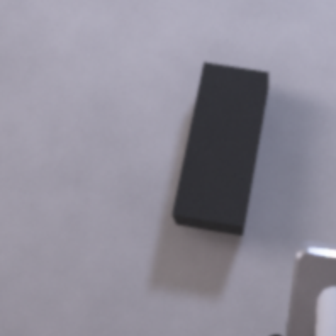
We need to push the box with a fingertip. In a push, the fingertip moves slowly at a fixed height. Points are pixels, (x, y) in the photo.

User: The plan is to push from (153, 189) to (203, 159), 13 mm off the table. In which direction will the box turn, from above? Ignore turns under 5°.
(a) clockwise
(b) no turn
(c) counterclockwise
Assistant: c
